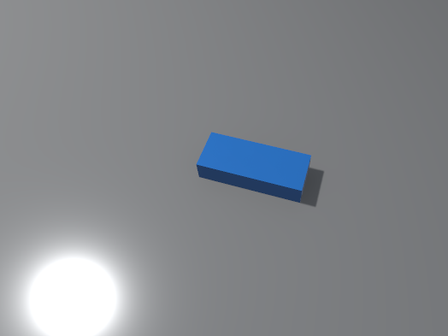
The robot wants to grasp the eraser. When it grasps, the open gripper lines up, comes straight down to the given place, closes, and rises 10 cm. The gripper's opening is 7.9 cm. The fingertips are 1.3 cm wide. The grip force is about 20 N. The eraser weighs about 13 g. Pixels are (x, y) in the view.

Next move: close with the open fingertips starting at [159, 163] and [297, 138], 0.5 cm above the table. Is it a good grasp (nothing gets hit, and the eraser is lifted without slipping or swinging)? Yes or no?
No
